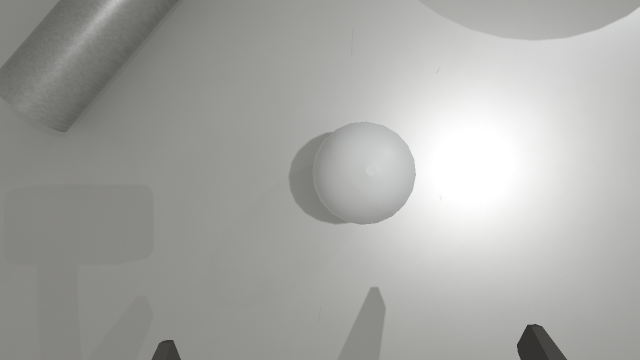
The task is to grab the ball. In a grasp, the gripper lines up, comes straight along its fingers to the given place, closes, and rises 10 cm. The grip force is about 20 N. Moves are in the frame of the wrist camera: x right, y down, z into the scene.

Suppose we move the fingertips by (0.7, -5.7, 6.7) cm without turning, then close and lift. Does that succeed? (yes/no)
yes

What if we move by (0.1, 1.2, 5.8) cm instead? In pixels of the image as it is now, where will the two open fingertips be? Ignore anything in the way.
(226, 322) and (459, 312)
